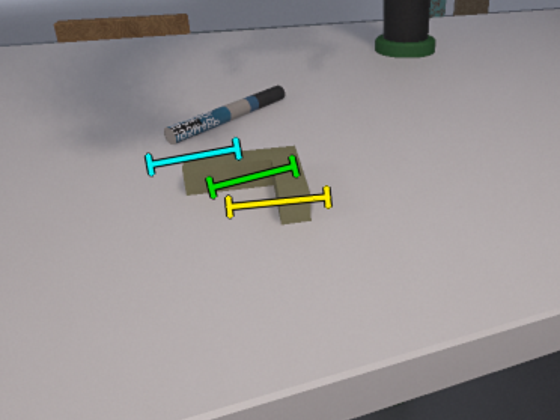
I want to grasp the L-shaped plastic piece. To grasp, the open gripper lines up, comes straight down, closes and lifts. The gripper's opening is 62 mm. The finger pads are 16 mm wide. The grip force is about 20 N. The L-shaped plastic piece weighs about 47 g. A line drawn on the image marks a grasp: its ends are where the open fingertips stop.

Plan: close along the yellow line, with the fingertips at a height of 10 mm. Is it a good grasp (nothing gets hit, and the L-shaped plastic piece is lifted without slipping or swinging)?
Yes
